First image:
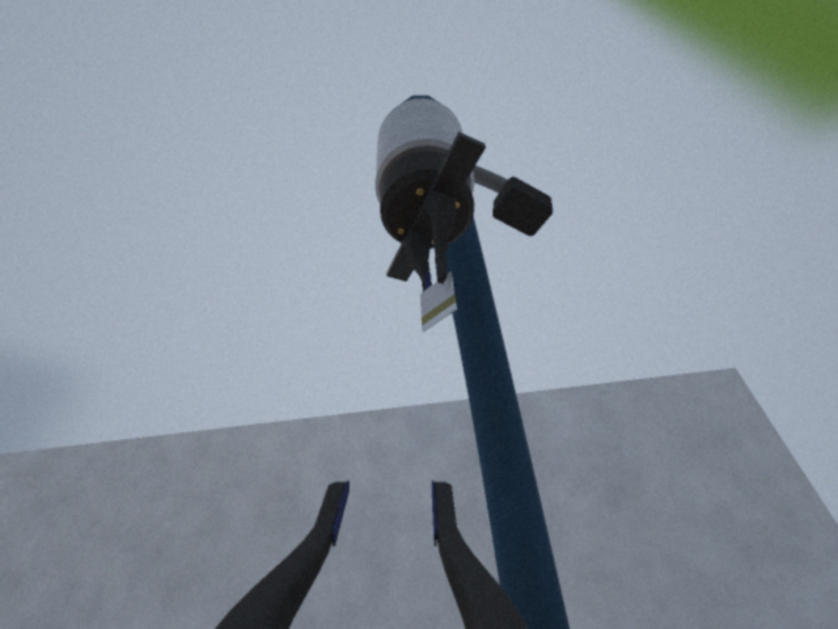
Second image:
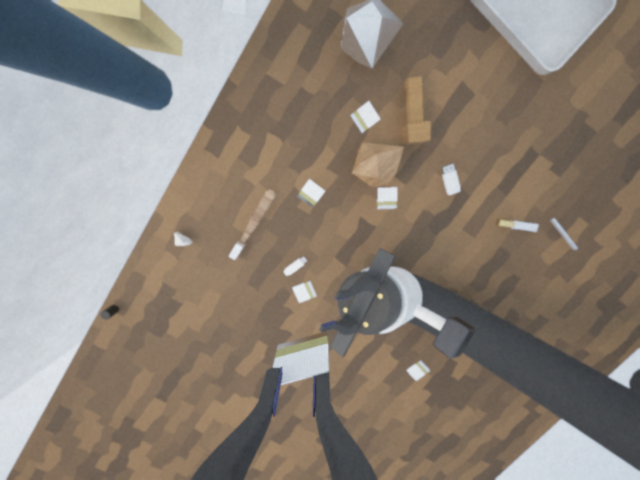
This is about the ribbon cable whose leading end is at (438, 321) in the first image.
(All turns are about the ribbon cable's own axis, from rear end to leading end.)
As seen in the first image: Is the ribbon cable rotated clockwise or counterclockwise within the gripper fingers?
Clockwise

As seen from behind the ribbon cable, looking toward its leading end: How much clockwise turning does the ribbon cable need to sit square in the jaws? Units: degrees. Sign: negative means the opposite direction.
18

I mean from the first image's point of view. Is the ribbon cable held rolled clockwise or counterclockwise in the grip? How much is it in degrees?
Clockwise, 18 degrees
